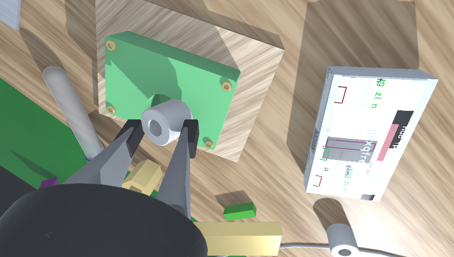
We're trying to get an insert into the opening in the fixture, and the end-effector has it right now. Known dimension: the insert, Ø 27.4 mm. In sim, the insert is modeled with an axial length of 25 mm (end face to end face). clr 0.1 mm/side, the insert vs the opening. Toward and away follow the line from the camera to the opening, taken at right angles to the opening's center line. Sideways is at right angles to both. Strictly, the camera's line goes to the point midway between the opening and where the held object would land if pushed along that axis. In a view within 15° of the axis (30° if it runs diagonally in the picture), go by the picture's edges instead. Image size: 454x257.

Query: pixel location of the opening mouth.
[162, 110]

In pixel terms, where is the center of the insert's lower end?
[178, 116]

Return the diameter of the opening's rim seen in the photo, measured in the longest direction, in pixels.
36

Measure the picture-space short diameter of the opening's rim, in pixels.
28

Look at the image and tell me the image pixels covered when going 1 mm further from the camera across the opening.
1.0

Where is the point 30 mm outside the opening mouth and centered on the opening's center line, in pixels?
[144, 129]

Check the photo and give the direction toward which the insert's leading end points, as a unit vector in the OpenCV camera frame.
[0.48, -0.38, 0.79]

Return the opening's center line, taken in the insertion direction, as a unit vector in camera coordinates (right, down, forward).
[0.19, -0.51, 0.84]

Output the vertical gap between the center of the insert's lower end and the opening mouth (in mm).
4.5

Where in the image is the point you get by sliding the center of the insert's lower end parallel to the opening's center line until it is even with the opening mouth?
[180, 113]

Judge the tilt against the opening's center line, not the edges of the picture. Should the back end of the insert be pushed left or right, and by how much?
Right, 16°

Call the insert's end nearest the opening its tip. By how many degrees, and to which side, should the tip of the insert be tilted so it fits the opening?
16° to the left

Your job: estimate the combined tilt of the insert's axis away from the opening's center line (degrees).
18
